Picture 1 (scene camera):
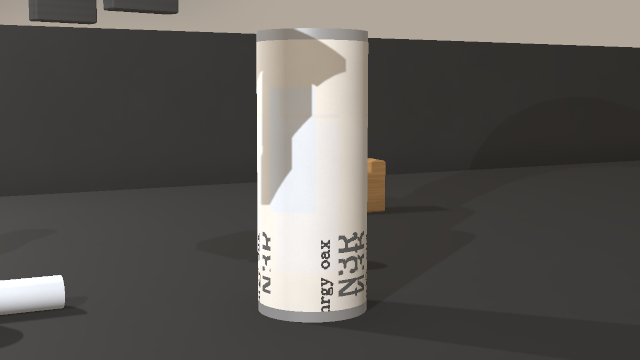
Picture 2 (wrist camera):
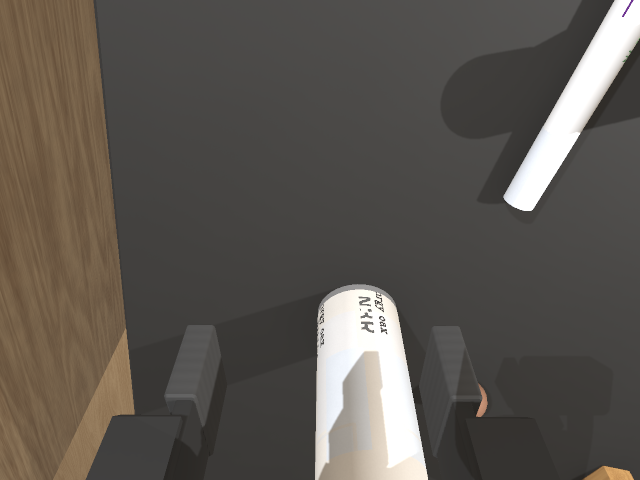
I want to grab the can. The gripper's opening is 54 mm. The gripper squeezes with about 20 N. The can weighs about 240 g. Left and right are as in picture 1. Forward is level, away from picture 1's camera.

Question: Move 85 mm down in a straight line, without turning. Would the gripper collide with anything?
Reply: No
